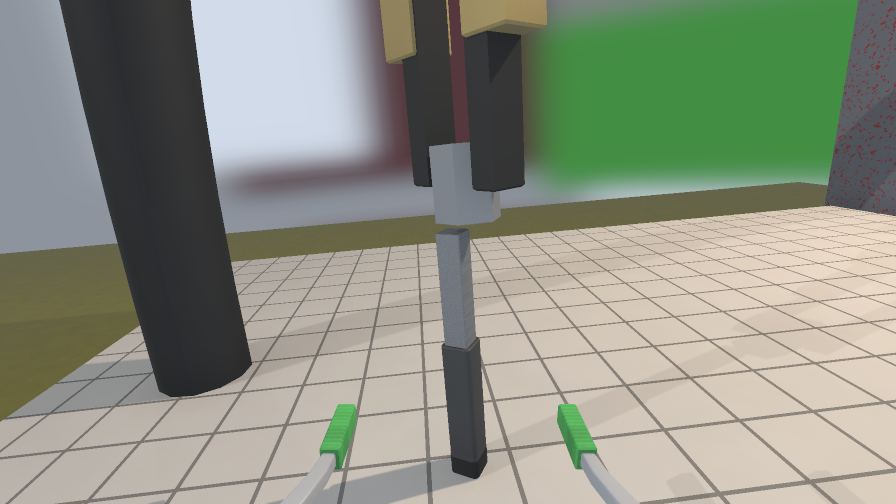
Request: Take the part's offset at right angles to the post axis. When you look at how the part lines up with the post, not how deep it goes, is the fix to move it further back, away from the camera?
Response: Yes
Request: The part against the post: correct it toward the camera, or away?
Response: away
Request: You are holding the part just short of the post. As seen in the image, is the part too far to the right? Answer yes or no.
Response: Yes
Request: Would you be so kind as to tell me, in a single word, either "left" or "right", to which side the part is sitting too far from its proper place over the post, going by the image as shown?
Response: right
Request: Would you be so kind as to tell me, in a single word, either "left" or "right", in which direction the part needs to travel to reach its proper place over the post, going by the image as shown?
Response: left
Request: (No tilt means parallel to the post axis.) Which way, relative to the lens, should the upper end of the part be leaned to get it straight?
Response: Toward the lens
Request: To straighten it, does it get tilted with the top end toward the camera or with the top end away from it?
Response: Top toward
